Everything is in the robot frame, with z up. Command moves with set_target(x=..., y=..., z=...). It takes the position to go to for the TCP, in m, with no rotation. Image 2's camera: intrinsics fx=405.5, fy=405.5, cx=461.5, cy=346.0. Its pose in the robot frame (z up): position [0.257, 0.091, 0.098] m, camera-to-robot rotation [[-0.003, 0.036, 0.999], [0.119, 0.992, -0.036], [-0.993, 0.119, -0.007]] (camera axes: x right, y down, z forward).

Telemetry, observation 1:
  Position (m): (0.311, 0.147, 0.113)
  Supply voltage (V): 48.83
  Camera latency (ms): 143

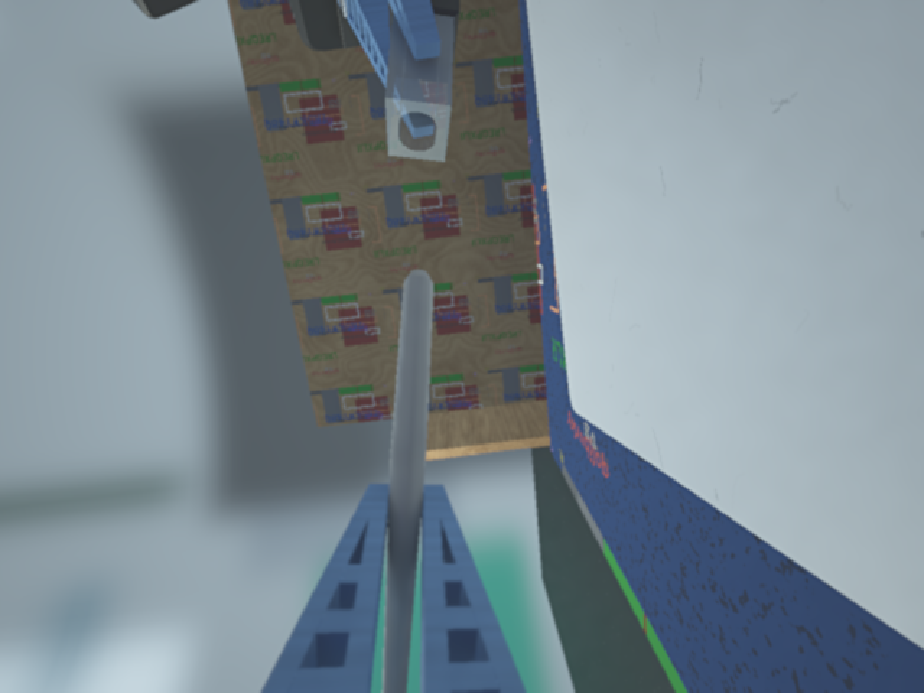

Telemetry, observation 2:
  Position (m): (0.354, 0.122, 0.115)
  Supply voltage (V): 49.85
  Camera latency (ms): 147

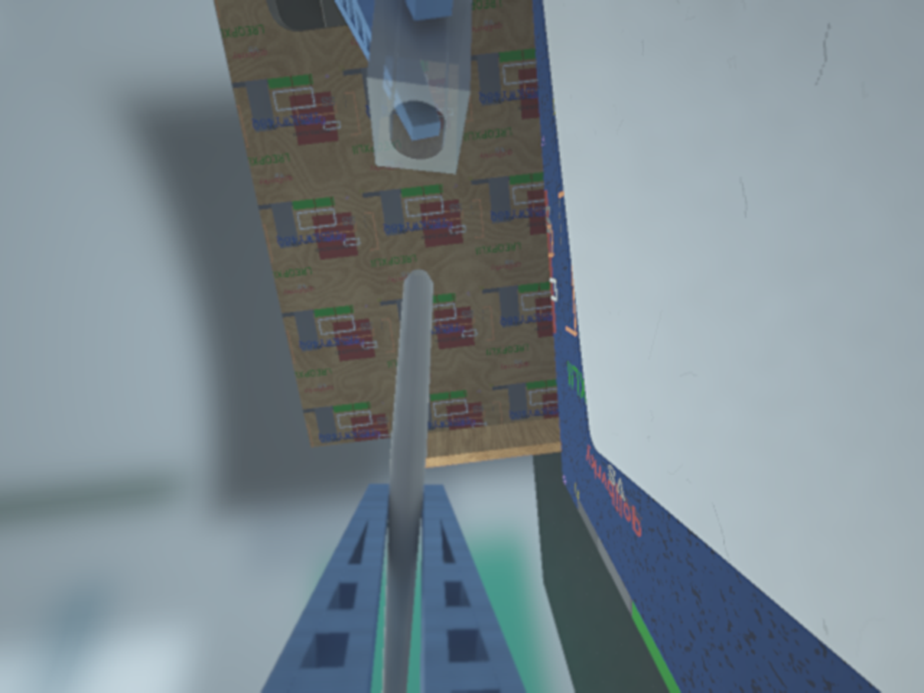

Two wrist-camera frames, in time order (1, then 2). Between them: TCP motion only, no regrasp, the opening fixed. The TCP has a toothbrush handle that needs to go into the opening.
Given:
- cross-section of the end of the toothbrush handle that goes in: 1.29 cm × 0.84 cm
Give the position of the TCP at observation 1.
(0.311, 0.147, 0.113)
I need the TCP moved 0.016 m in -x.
set_target(x=0.338, y=0.122, z=0.115)
